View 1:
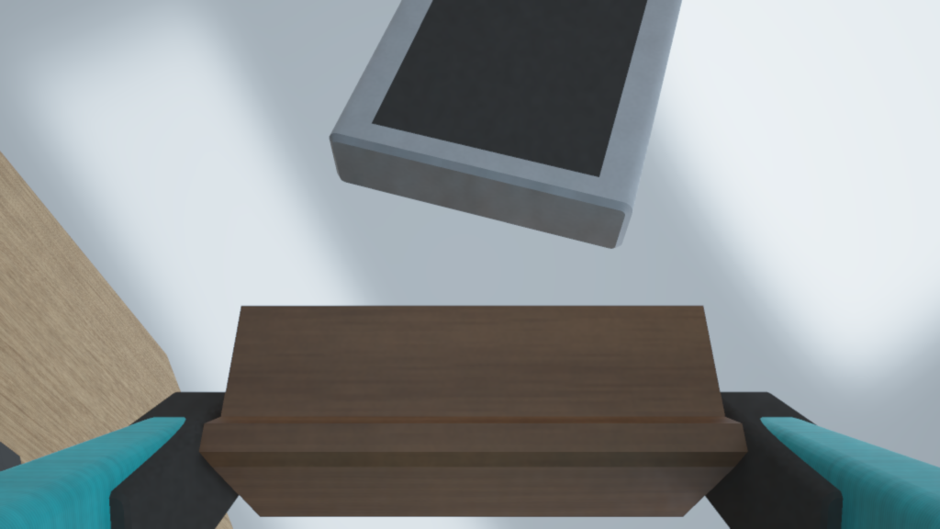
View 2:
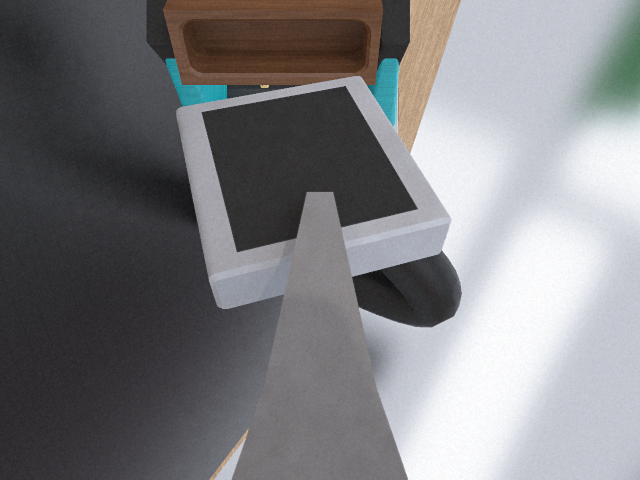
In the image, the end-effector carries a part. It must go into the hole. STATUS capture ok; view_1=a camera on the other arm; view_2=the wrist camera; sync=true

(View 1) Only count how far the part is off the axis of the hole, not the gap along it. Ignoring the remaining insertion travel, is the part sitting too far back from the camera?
No.

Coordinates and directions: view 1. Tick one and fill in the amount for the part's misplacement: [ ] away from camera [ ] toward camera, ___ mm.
Toward camera, 2.7 mm

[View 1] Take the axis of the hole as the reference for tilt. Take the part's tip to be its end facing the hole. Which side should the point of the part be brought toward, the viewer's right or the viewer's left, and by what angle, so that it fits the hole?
The viewer's right, 17.2°

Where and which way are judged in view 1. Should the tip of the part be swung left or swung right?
It should be swung right.

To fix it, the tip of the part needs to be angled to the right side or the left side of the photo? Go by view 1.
It needs to be angled to the right side.

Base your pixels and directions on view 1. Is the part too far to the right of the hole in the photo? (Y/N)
Y

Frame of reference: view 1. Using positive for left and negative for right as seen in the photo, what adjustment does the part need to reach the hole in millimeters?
+0.6 mm

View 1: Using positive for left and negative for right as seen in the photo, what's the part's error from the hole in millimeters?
-0.6 mm
